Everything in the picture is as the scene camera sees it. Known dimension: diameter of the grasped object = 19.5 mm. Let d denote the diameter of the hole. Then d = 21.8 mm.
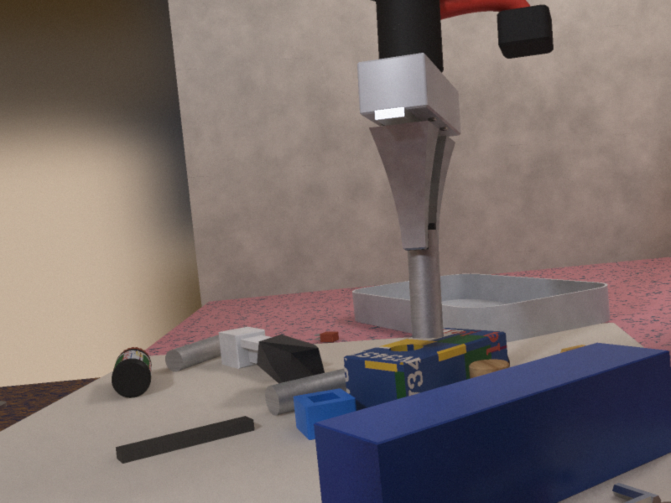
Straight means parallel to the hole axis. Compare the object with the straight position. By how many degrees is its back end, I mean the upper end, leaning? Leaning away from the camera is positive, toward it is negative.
+6.3°
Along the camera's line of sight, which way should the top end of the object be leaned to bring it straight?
Toward the camera
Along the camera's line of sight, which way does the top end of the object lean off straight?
Away from the camera
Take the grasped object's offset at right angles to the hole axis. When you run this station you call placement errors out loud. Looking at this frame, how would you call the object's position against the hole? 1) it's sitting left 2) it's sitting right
2
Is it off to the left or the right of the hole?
right
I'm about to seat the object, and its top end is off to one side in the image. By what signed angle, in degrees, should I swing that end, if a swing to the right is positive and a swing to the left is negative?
-2.2°
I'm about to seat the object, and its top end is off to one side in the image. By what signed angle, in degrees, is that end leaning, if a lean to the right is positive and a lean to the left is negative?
2.2°
